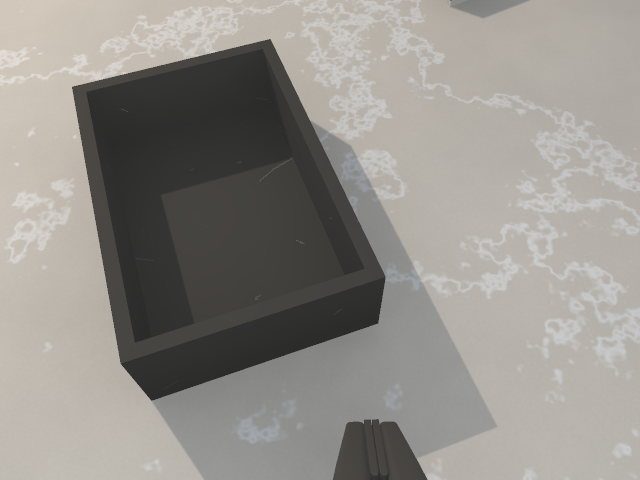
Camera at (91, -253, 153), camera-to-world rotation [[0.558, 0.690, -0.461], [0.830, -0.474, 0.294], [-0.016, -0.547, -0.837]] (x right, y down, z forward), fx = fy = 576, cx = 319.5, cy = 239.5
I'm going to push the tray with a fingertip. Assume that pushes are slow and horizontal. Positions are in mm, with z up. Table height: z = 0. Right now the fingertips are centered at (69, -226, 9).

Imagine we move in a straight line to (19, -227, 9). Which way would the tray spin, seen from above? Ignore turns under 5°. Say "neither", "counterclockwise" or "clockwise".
neither
